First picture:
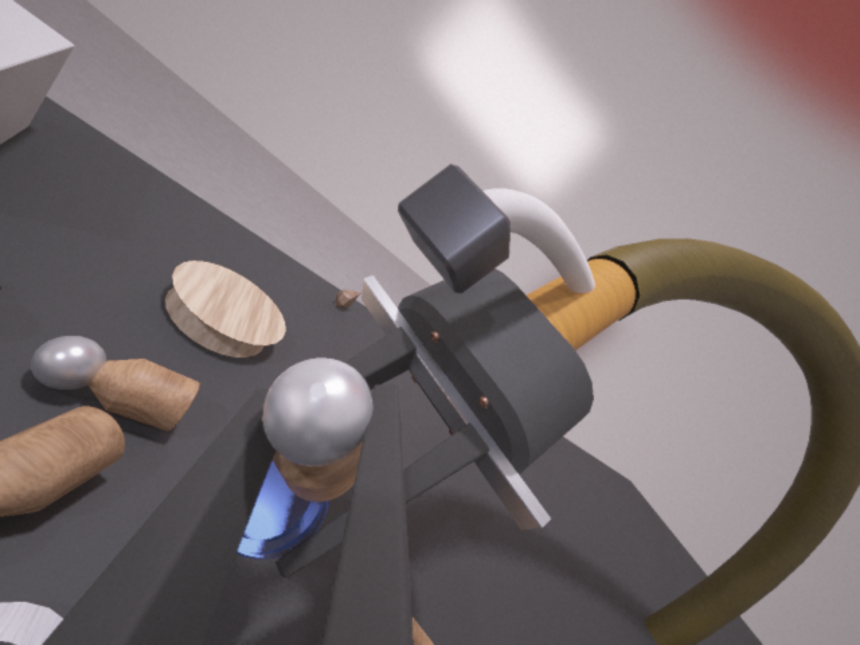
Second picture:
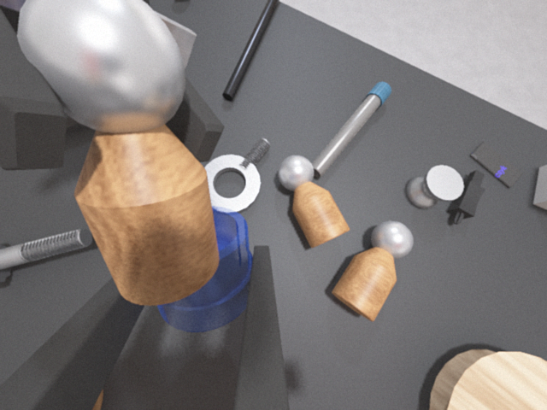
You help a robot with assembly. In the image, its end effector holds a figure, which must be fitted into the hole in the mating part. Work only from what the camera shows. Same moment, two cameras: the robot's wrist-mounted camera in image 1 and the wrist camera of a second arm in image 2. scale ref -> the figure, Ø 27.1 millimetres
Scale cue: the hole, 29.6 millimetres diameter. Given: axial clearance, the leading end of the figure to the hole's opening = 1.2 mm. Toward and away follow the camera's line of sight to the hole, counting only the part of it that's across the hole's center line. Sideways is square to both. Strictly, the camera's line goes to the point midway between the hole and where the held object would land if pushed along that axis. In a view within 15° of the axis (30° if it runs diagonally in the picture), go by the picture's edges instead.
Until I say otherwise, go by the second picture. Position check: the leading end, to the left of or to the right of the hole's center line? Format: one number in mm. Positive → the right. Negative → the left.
-9.8
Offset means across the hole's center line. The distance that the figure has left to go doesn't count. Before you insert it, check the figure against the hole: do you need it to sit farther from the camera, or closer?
Farther
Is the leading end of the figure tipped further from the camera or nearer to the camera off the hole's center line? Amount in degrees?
0 degrees
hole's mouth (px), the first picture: (267, 486)
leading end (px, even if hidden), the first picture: (323, 458)
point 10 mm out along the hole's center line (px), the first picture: (263, 481)
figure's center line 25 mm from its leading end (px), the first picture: (322, 438)
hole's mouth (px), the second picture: (197, 231)
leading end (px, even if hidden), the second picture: (171, 266)
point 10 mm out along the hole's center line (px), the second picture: (192, 207)
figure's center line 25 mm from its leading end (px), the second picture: (149, 188)
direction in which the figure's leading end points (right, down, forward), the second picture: [-0.01, 0.87, 0.49]
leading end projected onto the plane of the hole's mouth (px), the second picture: (172, 269)
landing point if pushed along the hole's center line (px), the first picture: (323, 459)
